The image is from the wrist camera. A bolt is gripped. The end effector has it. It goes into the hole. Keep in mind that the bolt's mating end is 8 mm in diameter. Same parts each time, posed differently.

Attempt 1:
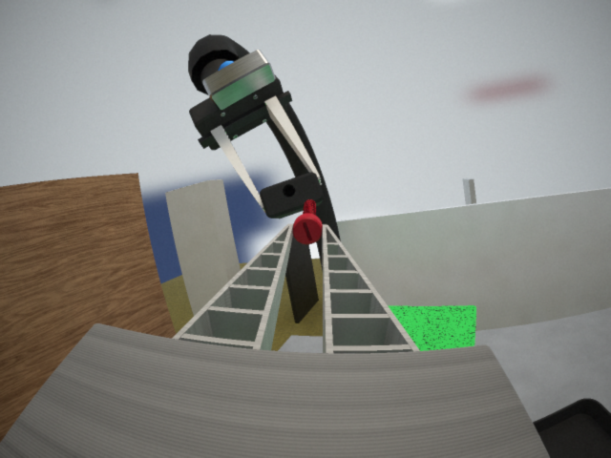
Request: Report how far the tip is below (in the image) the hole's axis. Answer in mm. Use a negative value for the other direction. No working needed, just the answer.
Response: 11.4

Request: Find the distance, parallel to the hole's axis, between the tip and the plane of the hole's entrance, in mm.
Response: Can't tell exactly from nearly end-on: probably 17 to 39 mm. A look from the side would settle it.

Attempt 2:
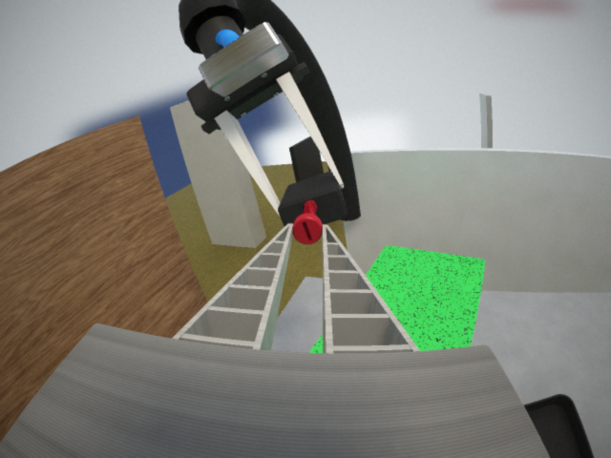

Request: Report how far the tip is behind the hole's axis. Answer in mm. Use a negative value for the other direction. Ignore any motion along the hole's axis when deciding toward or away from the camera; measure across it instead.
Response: -2.5

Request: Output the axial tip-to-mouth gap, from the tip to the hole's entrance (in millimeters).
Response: 2.5 mm

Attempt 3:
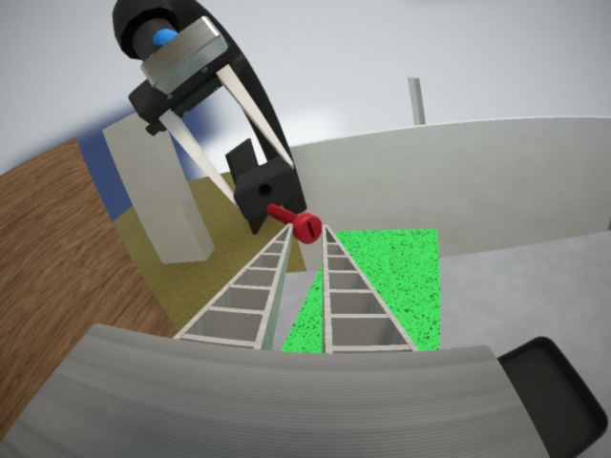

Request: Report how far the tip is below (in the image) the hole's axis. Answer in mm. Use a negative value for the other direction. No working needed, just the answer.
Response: 9.6

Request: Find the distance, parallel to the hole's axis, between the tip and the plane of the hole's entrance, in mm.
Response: Can't tell exactly from nearly end-on: probably 10 to 30 mm. A look from the side would settle it.

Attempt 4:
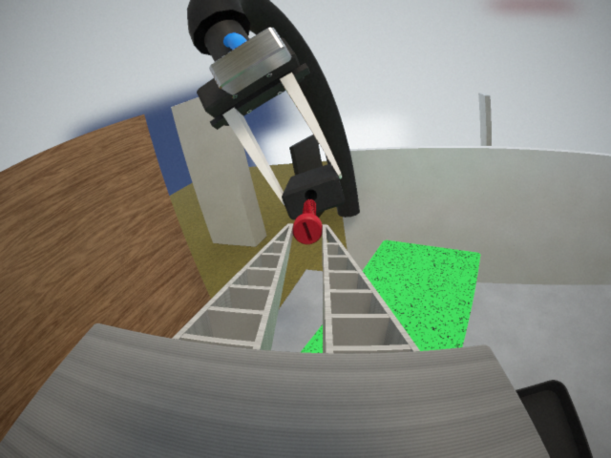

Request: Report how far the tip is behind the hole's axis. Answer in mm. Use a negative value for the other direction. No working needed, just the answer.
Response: 0.0

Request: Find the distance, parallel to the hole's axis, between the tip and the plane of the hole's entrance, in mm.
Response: Can't tell exactly at this size: probably 21 to 43 mm. A closer look would settle it.
